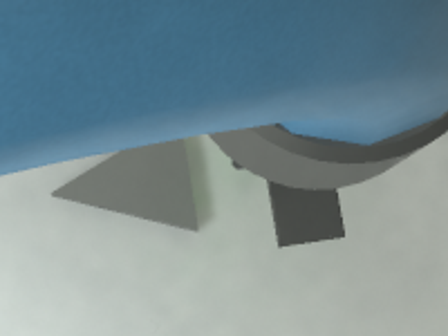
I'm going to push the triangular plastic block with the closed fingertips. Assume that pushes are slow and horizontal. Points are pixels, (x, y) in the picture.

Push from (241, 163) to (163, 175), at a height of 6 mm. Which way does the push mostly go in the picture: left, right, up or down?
left

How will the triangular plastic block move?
It slides along with almost no turn.
